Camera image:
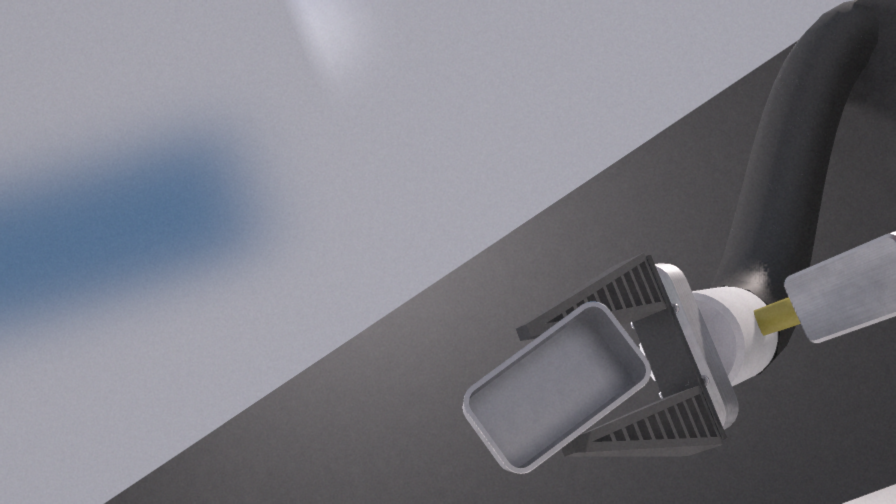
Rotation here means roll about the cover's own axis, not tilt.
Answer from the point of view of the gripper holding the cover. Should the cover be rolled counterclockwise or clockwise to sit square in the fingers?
counterclockwise
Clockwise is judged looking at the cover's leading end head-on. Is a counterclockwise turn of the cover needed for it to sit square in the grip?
no
